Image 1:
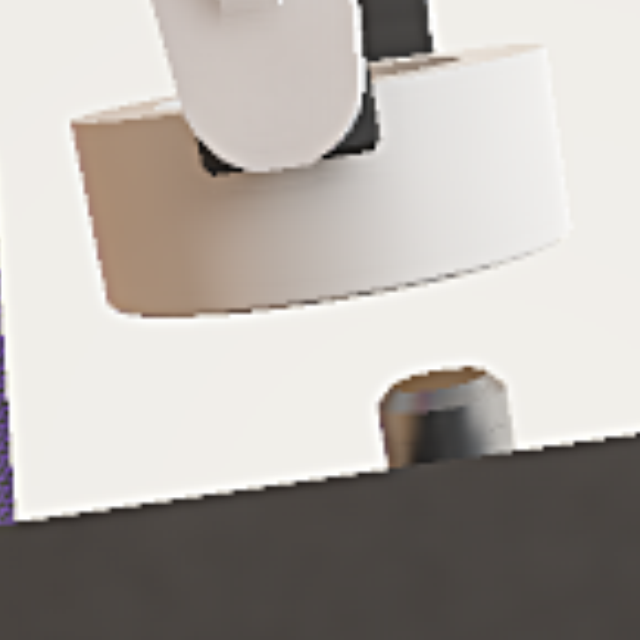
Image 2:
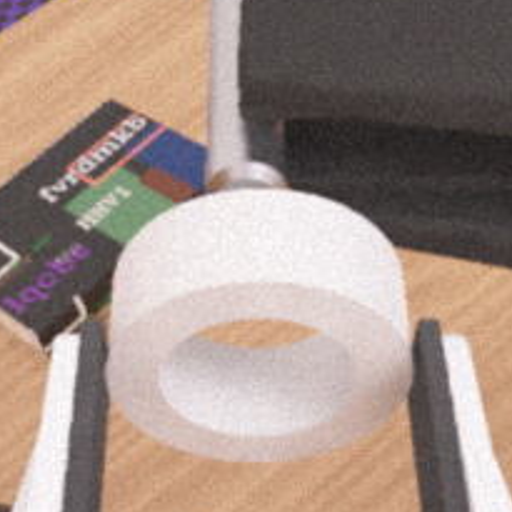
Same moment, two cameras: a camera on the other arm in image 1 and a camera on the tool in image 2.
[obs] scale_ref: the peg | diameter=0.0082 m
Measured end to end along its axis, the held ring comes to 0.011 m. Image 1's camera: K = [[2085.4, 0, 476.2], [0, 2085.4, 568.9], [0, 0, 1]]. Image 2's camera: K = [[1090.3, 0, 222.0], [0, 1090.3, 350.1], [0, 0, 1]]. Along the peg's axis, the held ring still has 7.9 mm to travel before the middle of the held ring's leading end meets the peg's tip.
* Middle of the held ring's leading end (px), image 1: [340, 266]
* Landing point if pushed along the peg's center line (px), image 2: [256, 232]
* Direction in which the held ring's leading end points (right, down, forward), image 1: [0.15, 0.95, 0.28]
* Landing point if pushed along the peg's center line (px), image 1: [362, 393]
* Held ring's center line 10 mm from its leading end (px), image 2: [258, 372]
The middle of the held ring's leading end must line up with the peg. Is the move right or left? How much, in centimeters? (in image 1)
0.48 cm right
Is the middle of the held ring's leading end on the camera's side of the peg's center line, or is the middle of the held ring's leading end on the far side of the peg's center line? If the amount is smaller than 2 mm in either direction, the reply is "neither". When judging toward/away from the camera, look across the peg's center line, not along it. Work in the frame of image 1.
neither
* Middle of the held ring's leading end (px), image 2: [257, 291]
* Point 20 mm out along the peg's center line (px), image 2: [249, 360]
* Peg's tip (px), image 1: [438, 379]
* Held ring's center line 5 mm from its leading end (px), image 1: [326, 183]
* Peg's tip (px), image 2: [246, 200]
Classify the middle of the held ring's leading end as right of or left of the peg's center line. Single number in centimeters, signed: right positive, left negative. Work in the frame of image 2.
0.09
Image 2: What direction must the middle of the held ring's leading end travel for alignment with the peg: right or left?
Left
